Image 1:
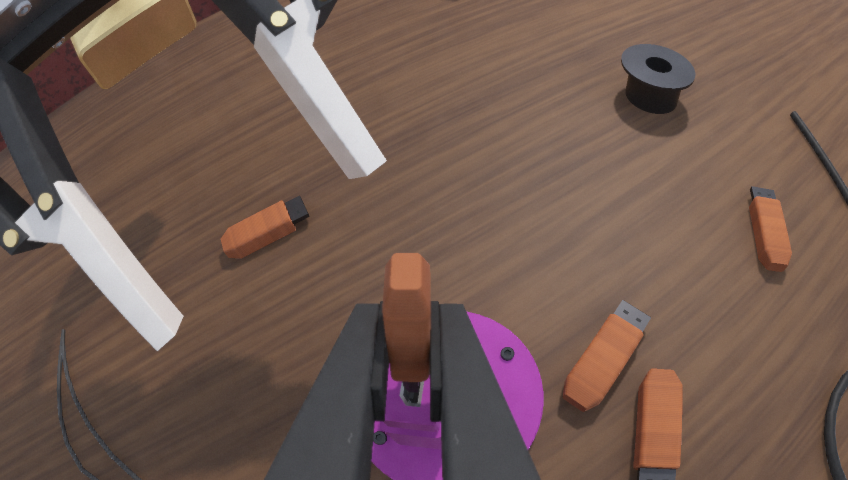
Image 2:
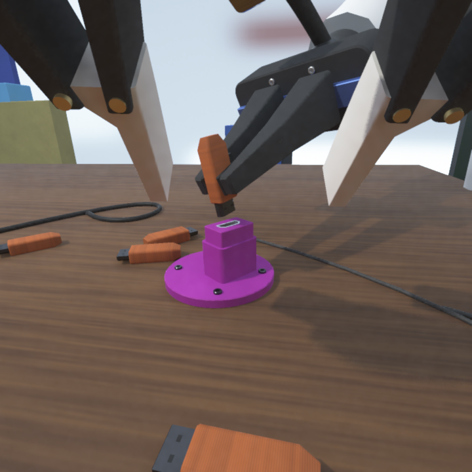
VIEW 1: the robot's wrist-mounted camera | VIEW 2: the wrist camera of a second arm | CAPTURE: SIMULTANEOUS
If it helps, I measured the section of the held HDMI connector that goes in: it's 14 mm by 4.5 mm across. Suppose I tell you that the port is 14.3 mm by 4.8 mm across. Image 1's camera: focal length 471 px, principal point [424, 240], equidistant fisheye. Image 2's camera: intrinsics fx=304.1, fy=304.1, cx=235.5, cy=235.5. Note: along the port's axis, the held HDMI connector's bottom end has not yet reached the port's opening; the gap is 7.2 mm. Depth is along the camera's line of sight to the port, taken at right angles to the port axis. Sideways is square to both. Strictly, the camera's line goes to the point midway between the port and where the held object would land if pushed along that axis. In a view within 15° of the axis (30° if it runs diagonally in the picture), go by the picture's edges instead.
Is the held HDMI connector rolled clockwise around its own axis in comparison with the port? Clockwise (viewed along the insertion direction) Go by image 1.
no

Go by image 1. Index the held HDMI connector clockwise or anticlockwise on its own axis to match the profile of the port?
clockwise

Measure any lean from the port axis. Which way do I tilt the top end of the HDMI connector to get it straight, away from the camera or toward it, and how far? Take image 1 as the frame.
Toward the camera, 4 degrees

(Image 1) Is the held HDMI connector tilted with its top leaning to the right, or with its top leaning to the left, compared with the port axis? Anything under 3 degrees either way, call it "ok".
right

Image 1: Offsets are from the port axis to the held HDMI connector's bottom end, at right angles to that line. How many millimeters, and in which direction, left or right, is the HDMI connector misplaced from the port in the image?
0.7 mm, right

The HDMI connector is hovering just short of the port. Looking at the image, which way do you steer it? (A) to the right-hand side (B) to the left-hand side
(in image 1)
B
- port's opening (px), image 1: [413, 380]
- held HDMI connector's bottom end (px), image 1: [411, 371]
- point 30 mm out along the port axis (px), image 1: [394, 344]
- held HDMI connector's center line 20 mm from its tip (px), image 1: [409, 336]
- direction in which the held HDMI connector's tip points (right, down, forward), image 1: [0.00, 0.68, 0.73]
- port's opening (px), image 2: [229, 224]
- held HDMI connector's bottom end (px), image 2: [227, 213]
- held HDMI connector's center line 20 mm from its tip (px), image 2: [220, 181]
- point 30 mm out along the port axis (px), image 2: [227, 176]
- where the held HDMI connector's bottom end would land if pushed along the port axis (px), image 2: [228, 224]
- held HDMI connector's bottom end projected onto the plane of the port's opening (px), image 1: [414, 378]
